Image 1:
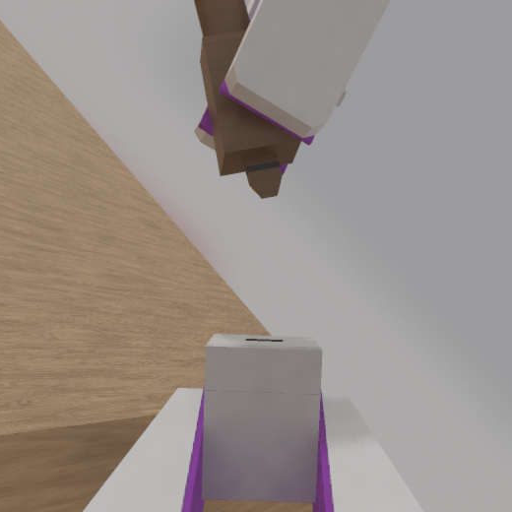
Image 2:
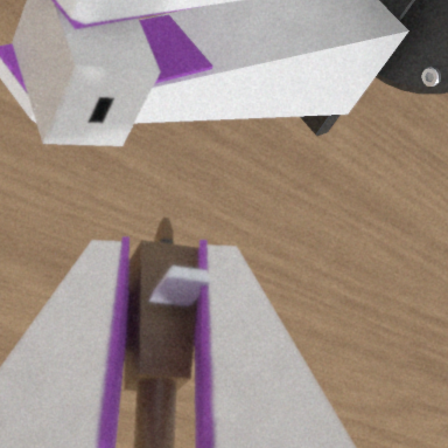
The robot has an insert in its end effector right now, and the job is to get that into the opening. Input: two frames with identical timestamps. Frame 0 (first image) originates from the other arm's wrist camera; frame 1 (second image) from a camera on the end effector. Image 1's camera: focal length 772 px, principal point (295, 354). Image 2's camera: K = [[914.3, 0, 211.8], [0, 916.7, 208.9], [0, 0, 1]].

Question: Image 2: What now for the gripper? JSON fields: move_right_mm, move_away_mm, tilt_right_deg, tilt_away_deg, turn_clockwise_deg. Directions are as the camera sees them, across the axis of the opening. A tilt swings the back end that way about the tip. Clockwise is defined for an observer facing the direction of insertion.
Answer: {"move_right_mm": -3.3, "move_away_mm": -2.1, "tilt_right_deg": 21, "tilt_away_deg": -6, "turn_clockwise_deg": 9}
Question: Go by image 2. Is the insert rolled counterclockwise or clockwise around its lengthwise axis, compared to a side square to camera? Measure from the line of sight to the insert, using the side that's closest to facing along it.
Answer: clockwise
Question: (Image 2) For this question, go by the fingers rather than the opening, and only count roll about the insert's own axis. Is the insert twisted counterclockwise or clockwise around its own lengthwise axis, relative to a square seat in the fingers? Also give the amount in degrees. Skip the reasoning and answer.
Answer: clockwise, 14°
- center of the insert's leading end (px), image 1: (269, 196)
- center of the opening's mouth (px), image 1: (264, 340)
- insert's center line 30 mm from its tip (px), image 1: (222, 12)
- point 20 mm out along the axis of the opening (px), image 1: (269, 211)
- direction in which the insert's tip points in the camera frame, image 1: [0.25, 0.96, -0.11]
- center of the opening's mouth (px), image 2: (101, 110)
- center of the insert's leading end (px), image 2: (164, 220)
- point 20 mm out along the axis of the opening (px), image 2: (136, 210)
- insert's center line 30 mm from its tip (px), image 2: (155, 424)
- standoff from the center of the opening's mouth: 22.0 mm
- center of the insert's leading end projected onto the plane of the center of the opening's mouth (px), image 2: (123, 111)
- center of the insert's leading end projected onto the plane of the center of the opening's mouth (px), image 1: (264, 343)
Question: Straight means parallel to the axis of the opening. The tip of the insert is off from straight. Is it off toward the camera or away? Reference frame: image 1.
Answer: toward
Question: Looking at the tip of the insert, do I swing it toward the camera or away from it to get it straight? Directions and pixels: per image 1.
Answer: Away
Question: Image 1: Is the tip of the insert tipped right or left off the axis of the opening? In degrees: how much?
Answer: right, 16°
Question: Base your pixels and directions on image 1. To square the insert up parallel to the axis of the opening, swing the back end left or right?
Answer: right
